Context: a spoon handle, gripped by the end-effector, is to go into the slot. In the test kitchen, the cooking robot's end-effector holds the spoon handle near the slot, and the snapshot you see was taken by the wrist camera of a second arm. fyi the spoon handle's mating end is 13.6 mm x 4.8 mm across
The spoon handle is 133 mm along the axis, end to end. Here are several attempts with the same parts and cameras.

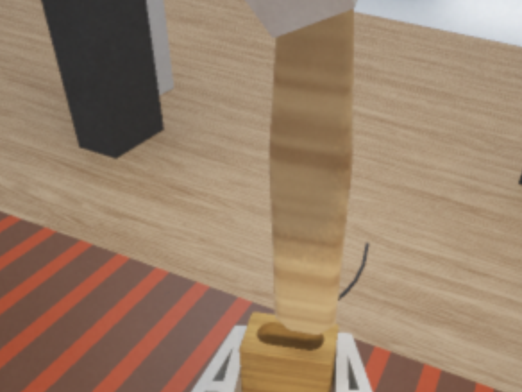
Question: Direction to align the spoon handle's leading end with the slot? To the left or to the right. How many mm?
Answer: Left, 3.2 mm
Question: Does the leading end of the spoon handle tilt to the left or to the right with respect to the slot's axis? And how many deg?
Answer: Right, 1 degree
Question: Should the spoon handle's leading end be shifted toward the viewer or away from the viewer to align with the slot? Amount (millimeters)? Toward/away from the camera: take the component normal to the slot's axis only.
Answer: Away, 0.4 mm
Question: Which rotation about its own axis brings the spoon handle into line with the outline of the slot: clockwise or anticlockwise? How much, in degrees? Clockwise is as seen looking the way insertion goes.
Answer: Anticlockwise, 2 degrees
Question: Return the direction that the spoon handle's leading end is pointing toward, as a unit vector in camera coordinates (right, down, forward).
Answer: [-0.08, 0.69, 0.72]
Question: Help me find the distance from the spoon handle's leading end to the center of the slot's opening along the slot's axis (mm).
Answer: 3.5 mm

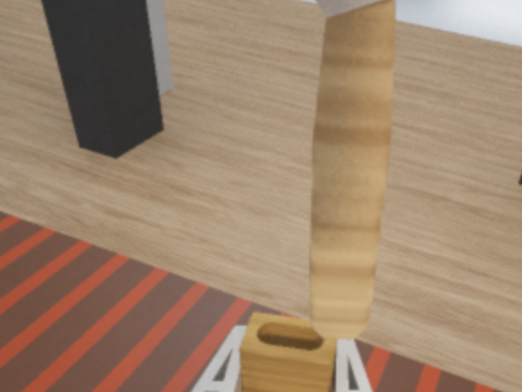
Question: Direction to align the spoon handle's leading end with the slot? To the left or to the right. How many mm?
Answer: Left, 10.6 mm
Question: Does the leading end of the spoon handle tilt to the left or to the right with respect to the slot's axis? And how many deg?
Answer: Right, 2 degrees
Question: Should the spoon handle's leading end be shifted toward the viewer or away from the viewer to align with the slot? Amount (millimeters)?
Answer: Away, 1.5 mm
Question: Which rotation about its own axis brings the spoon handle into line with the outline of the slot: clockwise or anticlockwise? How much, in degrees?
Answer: Clockwise, 5 degrees
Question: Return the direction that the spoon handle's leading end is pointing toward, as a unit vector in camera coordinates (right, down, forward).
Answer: [-0.06, 0.81, 0.58]
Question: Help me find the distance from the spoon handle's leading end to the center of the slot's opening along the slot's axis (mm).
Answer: 3.3 mm

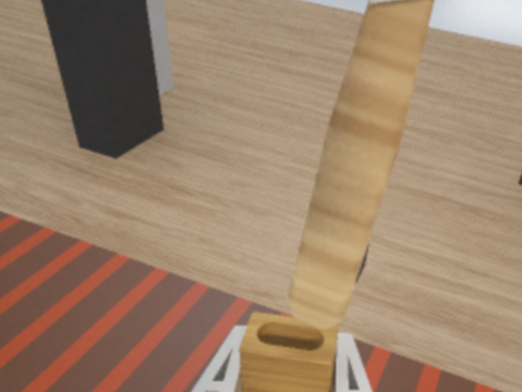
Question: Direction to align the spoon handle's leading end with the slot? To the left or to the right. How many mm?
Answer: Left, 4.6 mm
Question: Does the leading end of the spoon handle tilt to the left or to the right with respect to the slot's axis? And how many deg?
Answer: Left, 9 degrees
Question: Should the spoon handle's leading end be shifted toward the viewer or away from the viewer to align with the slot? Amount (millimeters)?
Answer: Toward, 1.8 mm
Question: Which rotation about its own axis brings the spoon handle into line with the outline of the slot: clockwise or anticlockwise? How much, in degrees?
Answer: Anticlockwise, 10 degrees
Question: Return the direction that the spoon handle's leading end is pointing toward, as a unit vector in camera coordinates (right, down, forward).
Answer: [-0.24, 0.80, 0.55]
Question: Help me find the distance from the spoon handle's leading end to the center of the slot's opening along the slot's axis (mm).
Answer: 3.2 mm

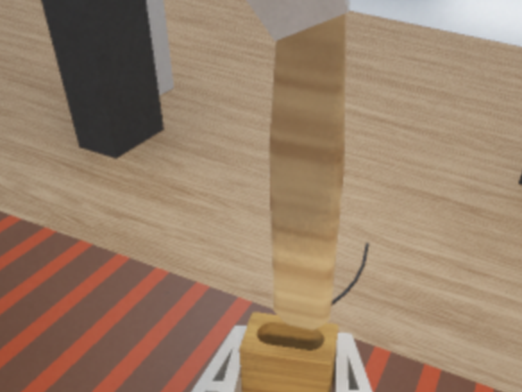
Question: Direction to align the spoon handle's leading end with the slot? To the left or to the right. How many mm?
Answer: Left, 2.4 mm
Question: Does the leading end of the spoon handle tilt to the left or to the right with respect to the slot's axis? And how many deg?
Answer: Right, 1 degree
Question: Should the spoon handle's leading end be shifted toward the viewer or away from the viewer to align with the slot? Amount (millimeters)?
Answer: Toward, 4.0 mm
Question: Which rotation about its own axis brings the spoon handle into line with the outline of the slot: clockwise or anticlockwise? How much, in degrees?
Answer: Anticlockwise, 5 degrees
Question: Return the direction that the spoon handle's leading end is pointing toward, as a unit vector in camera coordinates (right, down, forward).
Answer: [-0.08, 0.73, 0.68]
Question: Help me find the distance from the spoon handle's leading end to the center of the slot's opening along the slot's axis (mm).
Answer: 0.3 mm

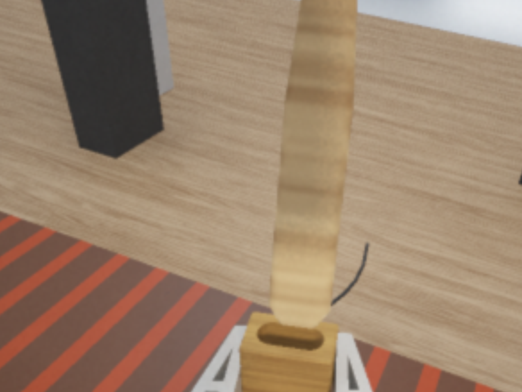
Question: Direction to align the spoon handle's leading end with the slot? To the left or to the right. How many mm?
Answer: Left, 1.4 mm
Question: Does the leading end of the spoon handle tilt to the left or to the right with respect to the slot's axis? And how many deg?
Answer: Left, 3 degrees
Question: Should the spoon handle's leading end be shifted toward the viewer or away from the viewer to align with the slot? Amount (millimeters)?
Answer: Away, 2.3 mm
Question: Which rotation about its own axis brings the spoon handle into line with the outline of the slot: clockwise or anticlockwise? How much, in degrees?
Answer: 0 degrees
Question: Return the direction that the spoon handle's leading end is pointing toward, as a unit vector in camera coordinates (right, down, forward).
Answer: [-0.12, 0.96, 0.26]
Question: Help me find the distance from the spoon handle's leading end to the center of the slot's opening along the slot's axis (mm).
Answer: 6.6 mm

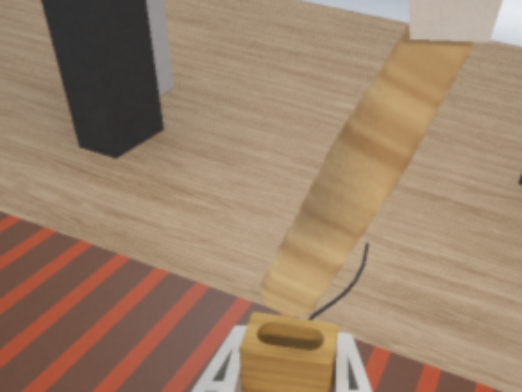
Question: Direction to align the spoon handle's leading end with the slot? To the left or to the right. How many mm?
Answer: Right, 2.5 mm
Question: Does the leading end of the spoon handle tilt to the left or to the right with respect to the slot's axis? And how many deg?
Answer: Left, 20 degrees
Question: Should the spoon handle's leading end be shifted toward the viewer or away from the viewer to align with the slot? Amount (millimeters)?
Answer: Toward, 5.0 mm
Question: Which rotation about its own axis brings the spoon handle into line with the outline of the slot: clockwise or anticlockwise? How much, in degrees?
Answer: Anticlockwise, 1 degree
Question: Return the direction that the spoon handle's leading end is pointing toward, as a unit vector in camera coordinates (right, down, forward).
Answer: [-0.43, 0.65, 0.62]
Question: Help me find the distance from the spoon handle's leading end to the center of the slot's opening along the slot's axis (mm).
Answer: 4.2 mm

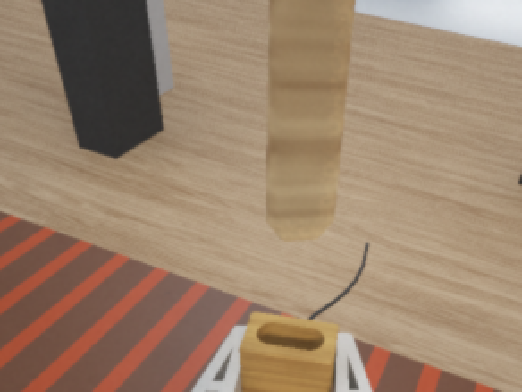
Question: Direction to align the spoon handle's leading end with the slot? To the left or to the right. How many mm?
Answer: Left, 1.2 mm
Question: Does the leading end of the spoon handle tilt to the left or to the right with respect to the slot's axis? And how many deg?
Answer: Left, 1 degree
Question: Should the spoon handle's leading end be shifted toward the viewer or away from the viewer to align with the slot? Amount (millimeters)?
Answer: Toward, 1.5 mm
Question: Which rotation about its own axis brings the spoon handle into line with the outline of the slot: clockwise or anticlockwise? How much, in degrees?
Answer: Clockwise, 23 degrees
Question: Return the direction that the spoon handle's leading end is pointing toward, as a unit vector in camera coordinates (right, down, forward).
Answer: [-0.09, 0.85, 0.53]
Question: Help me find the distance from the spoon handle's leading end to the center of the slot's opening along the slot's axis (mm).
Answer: 27.5 mm
